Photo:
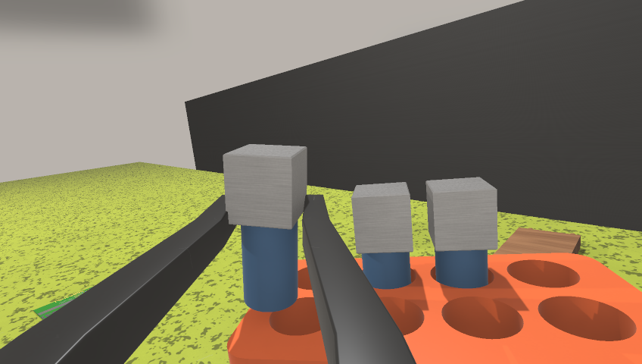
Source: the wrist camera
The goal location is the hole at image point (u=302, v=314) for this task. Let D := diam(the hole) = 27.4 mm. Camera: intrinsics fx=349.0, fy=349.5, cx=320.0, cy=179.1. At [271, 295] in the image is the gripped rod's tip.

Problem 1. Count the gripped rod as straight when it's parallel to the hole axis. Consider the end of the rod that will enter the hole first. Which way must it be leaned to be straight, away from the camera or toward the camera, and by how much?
Toward the camera, 5.1°
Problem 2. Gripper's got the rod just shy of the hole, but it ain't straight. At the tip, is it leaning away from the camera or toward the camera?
Away
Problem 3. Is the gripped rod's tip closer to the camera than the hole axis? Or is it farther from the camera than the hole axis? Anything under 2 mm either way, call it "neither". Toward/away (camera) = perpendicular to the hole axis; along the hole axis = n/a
Farther
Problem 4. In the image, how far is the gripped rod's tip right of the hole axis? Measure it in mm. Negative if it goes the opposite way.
-11.8
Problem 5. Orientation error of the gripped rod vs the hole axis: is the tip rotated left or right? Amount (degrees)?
6.1° left
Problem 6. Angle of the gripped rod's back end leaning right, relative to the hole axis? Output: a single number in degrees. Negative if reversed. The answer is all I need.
+6.1
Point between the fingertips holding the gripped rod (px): [272, 206]
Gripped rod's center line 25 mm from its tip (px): [269, 240]
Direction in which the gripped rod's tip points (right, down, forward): [-0.02, 0.97, 0.25]
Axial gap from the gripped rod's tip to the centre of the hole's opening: 6.5 mm
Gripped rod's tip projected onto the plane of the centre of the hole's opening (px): [273, 310]
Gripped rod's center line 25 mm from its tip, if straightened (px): [263, 239]
